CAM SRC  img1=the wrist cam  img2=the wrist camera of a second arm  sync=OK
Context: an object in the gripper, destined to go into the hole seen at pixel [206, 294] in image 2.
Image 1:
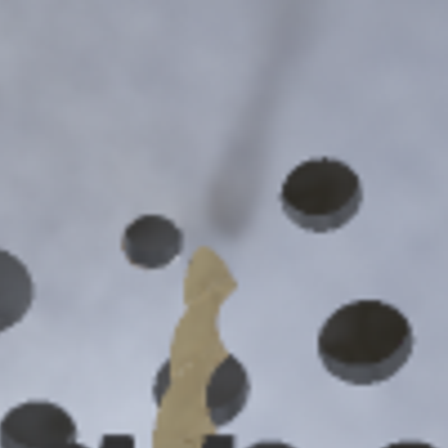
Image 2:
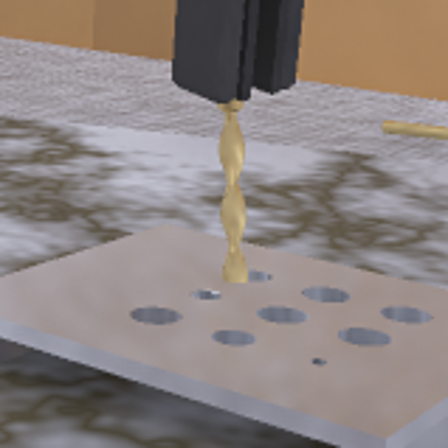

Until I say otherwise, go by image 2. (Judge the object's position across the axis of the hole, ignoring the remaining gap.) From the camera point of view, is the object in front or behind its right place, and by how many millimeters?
Behind, 3 mm
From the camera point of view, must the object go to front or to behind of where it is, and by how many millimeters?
To front, 3 mm
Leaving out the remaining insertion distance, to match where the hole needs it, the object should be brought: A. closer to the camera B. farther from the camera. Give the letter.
A
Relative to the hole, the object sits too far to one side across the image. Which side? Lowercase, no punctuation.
right
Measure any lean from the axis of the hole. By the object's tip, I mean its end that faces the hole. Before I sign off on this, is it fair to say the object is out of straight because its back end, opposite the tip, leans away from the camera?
No
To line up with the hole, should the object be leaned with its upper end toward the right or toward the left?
Its upper end should be leaned toward the right.
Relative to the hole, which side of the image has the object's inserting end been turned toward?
Right
